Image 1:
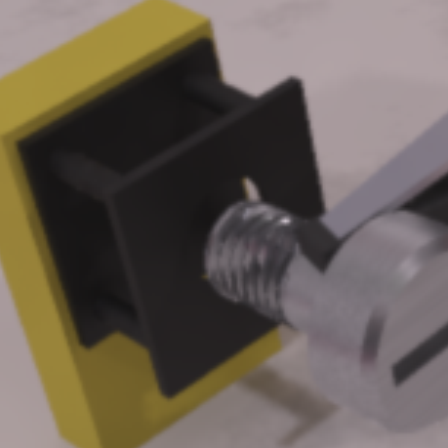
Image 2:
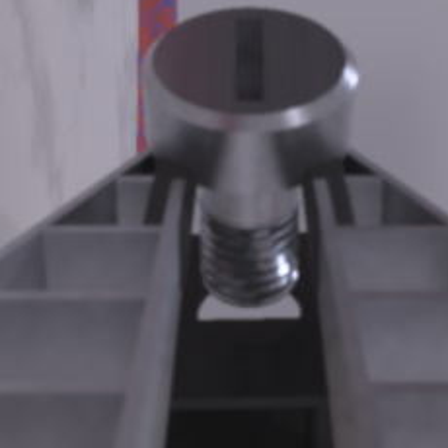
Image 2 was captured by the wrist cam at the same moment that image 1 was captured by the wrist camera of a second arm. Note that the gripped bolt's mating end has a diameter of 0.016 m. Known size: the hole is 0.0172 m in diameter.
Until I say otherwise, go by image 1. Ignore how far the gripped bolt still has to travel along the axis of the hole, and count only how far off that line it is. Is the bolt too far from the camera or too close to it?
Too close to the camera, by 2 mm.
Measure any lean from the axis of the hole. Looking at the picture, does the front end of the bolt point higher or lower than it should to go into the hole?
lower
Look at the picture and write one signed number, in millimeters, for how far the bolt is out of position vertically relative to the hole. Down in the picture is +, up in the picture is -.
+1 mm
